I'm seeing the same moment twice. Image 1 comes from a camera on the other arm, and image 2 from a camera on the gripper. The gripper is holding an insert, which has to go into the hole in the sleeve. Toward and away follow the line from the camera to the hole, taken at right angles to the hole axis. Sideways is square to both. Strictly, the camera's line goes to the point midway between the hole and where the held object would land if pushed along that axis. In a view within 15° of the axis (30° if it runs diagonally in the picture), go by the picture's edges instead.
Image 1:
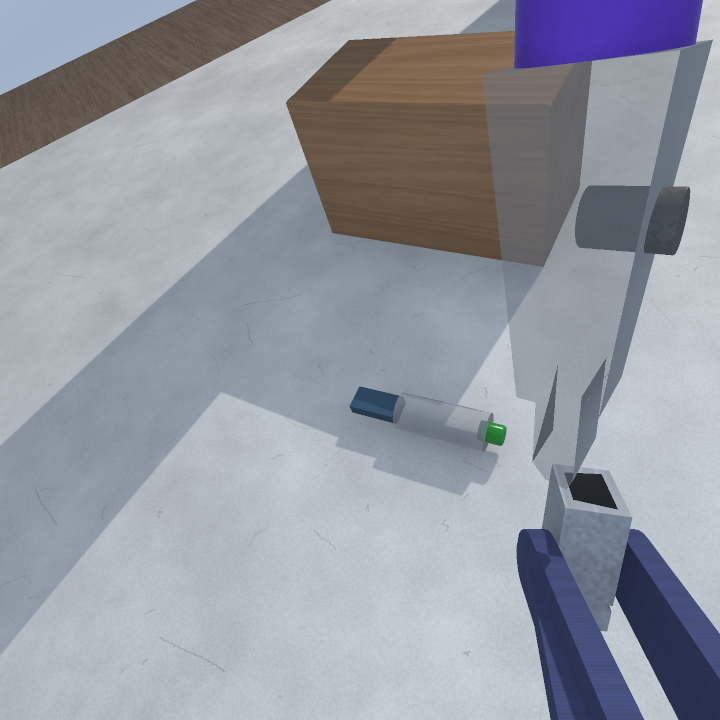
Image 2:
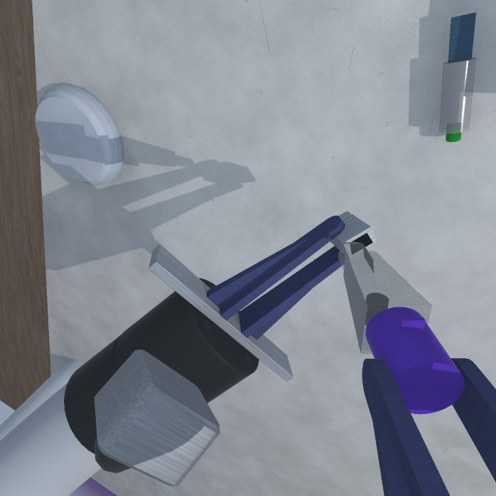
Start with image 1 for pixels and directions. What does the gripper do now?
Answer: Swing the insert's back end 3° right and 15° to the far side, pivoting on its leading end. Twist it 26° counterclockwise, as seen from its back end. Move the insert 5 mm right and 9 mm to the far side. Then guide it straight in.
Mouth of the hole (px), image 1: (588, 488)
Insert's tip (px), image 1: (561, 473)
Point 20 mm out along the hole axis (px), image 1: (607, 390)
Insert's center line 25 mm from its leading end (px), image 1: (572, 349)
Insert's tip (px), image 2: (349, 245)
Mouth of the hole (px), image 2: (360, 243)
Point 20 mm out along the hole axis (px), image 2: (382, 260)
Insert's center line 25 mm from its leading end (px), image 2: (363, 271)
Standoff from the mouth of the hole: 6 mm
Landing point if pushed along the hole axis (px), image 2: (342, 240)
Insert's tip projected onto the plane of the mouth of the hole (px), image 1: (556, 505)

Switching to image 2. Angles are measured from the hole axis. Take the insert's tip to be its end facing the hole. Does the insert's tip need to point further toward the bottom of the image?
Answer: Yes

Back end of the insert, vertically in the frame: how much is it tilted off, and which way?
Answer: 10°, down
